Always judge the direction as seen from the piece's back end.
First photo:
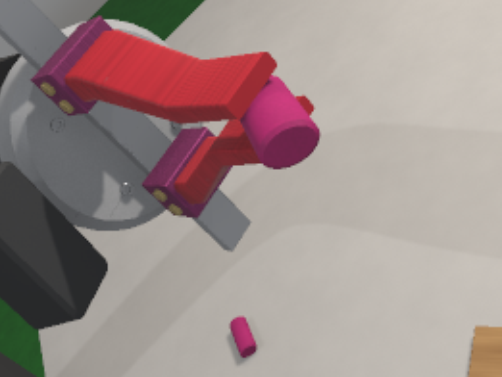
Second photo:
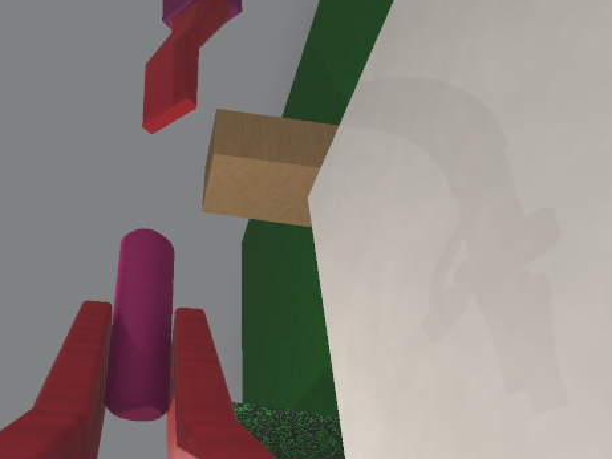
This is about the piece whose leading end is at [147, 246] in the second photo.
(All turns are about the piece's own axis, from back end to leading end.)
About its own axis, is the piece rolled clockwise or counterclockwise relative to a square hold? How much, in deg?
10.6° counterclockwise
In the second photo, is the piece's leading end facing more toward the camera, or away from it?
Away
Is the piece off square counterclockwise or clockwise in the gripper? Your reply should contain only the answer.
Counterclockwise
